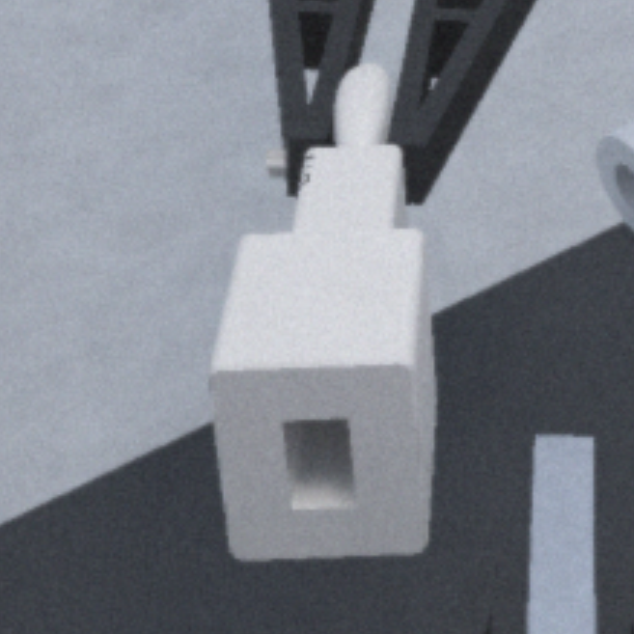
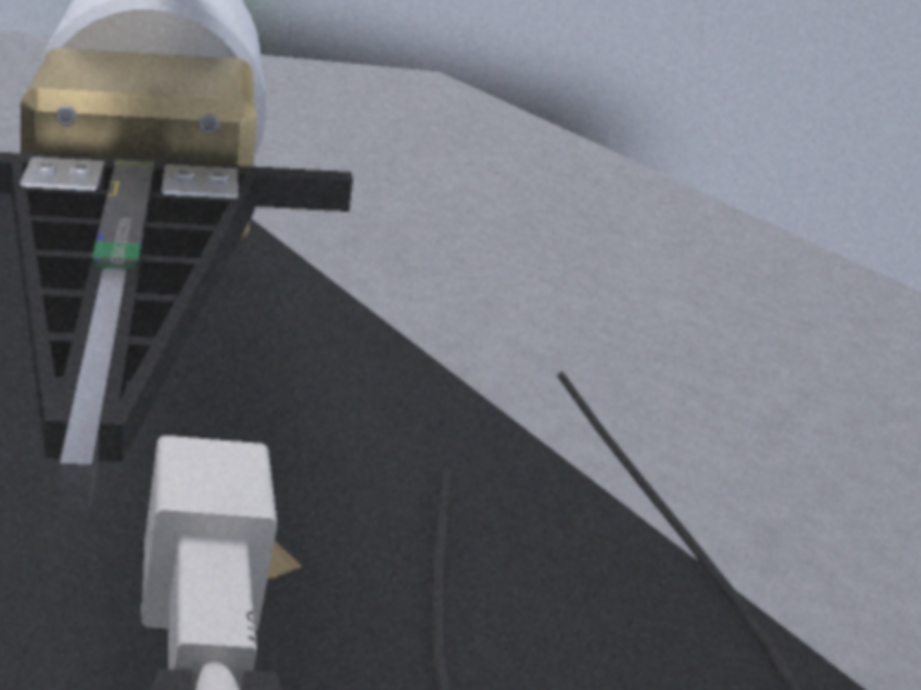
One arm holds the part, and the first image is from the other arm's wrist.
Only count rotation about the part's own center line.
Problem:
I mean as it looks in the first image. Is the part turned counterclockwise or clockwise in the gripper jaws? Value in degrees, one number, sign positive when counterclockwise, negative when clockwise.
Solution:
5
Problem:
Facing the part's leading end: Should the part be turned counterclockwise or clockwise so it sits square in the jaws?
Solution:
Clockwise
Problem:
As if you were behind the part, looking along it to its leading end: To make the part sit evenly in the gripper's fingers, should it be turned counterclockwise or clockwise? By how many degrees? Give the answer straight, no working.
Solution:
5 degrees counterclockwise
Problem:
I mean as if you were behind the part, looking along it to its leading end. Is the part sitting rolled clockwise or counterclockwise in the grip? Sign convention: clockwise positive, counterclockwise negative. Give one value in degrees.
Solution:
5
